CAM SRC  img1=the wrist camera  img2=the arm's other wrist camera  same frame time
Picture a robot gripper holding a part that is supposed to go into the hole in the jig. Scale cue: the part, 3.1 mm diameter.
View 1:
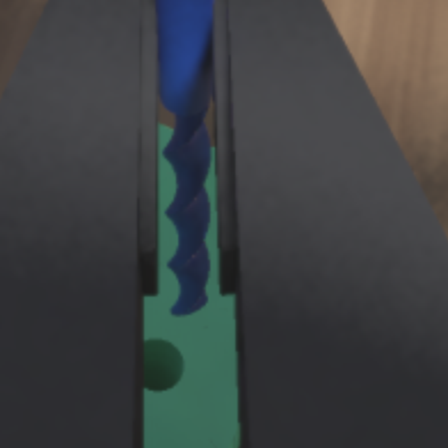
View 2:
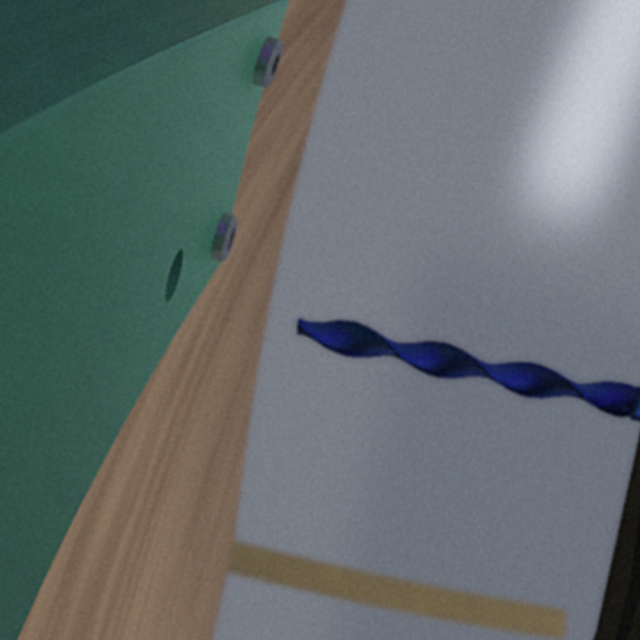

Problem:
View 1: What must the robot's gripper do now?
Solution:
Swing the part's back end 6 degrees to the right and 4 degrees away from the viewer, pivoting on its leading end. Move the part 1.4 mm to the left. Then guide it straight in.
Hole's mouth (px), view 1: (157, 364)
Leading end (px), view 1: (189, 305)
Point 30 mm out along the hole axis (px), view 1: (201, 163)
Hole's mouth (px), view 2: (174, 275)
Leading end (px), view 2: (298, 326)
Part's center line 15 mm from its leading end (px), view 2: (473, 367)
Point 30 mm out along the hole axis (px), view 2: (515, 371)
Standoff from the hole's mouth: 11.3 mm
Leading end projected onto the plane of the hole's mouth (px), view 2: (172, 289)
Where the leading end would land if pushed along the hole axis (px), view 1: (173, 370)
